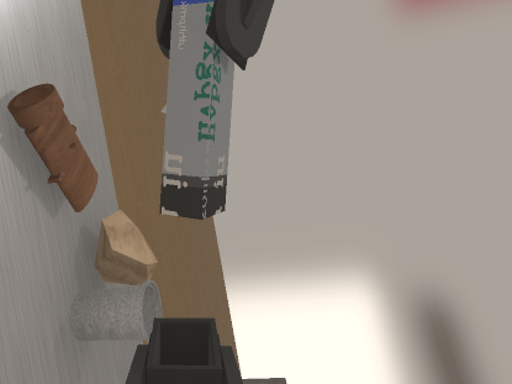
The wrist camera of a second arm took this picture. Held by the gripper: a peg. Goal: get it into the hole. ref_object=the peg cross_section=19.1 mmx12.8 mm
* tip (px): x=193, y=212
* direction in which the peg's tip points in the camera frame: [-0.06, 1.00, 0.00]
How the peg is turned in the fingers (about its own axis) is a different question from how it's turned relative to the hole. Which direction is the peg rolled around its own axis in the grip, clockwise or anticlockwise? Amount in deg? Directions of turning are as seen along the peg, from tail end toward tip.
anticlockwise, 14°
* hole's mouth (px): x=184, y=340
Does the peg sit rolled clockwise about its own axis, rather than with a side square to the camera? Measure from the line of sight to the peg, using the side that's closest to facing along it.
yes
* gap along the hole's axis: 36.6 mm
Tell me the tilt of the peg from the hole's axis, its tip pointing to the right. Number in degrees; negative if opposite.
-3
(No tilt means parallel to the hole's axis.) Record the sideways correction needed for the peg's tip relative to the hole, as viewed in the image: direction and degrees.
Right, 3°
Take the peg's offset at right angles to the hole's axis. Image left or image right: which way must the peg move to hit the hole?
Image left
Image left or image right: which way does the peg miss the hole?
Image right
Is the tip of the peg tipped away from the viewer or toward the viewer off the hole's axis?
toward
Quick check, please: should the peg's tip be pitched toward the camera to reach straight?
No
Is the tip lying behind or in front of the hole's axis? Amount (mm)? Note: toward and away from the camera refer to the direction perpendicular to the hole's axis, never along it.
behind, 4.7 mm
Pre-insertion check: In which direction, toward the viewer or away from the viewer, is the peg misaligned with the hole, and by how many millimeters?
Away from the viewer, 4.7 mm
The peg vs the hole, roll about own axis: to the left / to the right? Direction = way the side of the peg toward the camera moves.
left
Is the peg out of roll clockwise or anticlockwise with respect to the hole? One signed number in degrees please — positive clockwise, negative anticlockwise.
25
